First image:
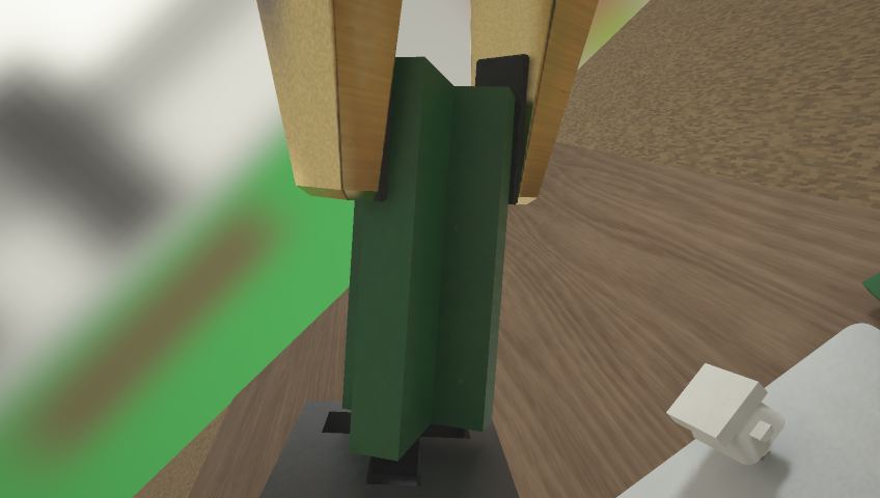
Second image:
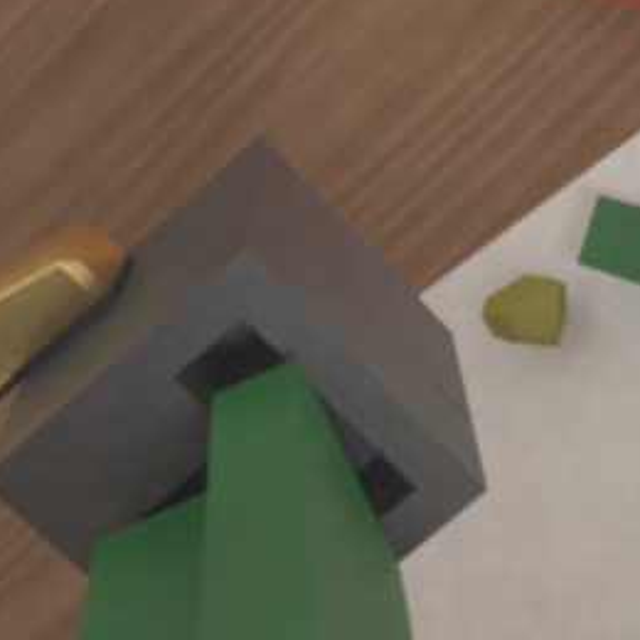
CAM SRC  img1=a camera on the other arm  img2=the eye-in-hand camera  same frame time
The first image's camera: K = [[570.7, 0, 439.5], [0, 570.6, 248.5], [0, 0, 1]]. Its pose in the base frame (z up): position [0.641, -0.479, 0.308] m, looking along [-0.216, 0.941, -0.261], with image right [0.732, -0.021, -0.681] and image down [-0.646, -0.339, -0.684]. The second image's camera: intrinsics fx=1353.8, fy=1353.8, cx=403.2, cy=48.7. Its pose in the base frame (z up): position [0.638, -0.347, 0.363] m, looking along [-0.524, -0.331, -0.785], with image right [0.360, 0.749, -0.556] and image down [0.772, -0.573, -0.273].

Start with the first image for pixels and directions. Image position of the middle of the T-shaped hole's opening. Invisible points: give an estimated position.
[396, 444]

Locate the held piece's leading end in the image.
[402, 427]

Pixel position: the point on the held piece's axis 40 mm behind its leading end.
[422, 125]

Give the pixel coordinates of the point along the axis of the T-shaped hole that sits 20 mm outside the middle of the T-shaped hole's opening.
[404, 300]

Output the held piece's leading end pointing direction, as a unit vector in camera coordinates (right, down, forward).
[-0.07, 1.00, 0.05]

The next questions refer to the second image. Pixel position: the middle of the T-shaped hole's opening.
[236, 485]

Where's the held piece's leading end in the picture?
[232, 519]

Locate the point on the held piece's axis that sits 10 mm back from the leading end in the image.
[230, 593]

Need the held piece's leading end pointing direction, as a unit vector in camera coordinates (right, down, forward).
[-0.11, -0.20, 0.97]

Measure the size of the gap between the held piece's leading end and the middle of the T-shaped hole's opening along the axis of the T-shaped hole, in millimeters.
3.0 mm

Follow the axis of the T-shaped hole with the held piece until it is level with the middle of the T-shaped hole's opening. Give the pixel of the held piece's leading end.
[234, 498]

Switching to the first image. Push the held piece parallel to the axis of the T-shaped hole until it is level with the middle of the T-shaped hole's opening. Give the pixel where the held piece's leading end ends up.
[401, 448]

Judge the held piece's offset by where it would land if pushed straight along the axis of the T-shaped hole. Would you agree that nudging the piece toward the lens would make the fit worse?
Yes

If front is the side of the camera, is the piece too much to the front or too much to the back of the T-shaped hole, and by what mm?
Too much to the front, 1.0 mm.

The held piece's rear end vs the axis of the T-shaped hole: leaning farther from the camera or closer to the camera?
Farther

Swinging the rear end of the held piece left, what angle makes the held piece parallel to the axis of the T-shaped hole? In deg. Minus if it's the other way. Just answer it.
0

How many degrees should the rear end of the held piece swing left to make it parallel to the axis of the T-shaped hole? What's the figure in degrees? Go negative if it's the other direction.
0

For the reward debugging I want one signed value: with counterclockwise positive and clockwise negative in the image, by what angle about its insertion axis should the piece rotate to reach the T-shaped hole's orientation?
19°

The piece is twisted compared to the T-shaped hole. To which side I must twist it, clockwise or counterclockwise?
Counterclockwise
